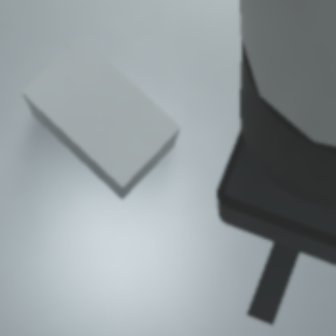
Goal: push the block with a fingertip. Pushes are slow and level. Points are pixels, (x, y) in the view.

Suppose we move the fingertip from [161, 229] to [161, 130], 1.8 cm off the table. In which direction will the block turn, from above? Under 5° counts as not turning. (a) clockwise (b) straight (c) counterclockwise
c
